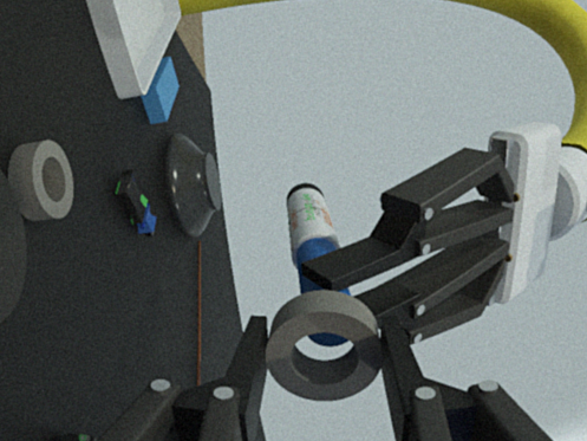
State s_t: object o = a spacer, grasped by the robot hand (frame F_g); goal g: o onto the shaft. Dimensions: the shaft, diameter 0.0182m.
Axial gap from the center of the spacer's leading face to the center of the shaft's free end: 3.0 mm
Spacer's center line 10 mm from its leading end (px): (324, 352)
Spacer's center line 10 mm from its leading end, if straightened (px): (327, 353)
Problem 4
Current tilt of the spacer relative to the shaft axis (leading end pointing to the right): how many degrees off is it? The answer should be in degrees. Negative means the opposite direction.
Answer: 5.5
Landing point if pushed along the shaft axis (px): (323, 330)
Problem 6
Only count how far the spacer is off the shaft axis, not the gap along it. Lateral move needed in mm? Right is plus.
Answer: 3.2 mm
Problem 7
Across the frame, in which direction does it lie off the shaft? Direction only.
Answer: left
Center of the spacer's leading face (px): (324, 335)
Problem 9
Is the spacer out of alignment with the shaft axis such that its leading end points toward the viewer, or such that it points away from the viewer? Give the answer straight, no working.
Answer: Away
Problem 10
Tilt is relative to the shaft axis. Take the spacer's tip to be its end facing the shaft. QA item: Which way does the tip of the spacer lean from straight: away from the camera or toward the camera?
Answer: The tip leans 4.3° away from the camera.
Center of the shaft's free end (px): (332, 326)
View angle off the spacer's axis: 32.8 degrees
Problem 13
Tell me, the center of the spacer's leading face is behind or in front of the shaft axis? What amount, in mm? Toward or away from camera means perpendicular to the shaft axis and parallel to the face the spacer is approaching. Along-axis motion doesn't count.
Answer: Behind, 1.2 mm
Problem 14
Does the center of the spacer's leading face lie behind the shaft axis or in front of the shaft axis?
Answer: Behind
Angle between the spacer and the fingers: 0.0 degrees
